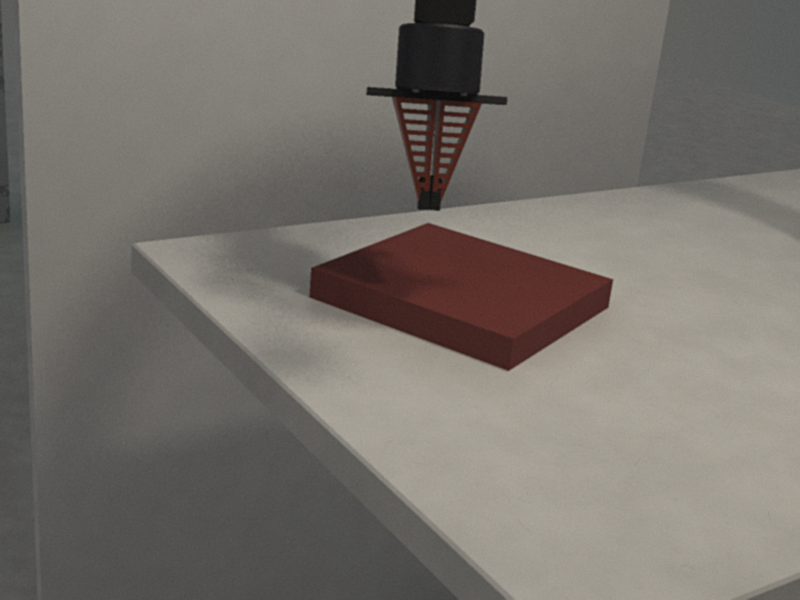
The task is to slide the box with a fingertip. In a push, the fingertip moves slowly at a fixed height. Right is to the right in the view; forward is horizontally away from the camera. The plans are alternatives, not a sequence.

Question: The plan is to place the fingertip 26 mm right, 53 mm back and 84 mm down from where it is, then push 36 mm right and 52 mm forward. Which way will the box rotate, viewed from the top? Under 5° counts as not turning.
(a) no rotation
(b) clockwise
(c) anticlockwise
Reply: c

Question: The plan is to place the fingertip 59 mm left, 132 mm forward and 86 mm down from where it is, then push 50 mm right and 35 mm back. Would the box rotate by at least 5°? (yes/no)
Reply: no

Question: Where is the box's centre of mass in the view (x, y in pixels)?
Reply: (463, 288)

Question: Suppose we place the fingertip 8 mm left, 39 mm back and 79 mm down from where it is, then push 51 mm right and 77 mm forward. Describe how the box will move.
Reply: It slides, and turns counterclockwise by about 15° (seen from above).

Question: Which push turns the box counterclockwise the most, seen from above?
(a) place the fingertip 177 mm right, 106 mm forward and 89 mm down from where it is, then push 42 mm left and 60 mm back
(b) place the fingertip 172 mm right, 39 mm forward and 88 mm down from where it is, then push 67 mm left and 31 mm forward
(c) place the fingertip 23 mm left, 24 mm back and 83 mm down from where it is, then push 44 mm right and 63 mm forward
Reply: (b)

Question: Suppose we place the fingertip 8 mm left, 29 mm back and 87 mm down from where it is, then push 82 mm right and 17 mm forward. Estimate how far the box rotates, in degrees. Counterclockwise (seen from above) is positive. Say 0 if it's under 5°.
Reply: 26

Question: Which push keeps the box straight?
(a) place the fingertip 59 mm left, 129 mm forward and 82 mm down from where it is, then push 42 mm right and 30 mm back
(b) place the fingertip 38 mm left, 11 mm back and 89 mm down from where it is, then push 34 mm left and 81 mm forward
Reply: (a)

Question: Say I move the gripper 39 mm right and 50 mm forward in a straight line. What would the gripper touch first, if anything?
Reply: Nothing

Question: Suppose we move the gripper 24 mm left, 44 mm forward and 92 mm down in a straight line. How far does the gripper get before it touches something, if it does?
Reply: About 80 mm

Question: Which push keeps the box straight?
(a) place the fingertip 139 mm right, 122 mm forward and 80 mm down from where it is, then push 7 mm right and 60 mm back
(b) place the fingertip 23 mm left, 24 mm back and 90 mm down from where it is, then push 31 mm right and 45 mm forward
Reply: (b)

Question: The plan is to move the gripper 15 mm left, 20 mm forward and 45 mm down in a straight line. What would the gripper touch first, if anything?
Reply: Nothing

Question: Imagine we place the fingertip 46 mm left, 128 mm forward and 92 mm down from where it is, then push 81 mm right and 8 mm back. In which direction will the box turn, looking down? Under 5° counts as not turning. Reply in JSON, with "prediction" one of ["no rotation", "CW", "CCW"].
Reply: {"prediction": "CW"}

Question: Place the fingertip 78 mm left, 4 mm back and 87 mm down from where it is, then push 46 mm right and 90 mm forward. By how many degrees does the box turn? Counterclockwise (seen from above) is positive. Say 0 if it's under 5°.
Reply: -27

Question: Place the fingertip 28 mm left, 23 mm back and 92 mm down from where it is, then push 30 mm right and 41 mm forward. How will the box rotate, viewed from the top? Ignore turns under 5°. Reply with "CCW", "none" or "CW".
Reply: none
